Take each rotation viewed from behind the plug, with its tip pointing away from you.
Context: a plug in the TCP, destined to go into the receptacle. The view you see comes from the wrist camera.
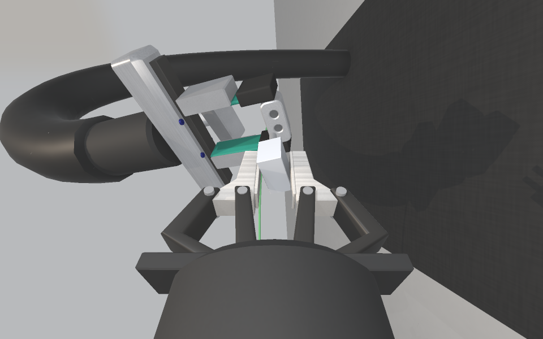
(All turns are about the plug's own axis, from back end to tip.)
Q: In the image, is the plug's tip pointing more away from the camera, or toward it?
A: away

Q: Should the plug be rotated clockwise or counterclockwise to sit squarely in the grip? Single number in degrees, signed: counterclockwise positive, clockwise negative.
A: -16
